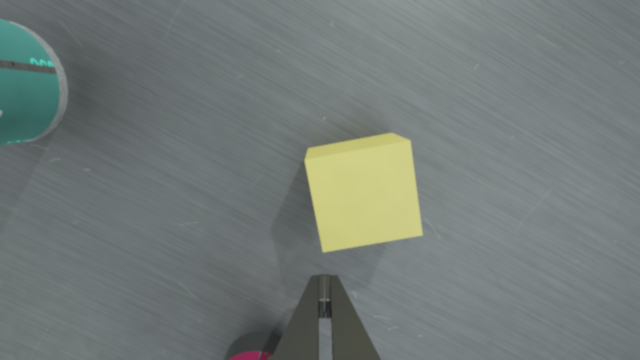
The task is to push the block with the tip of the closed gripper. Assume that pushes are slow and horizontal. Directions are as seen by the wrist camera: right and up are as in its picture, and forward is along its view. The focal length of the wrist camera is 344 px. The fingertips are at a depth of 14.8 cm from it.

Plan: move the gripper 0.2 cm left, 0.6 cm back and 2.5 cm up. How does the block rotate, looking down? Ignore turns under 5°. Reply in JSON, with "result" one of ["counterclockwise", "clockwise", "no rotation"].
{"result": "clockwise"}

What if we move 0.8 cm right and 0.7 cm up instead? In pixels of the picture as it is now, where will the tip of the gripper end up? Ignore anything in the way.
(342, 265)
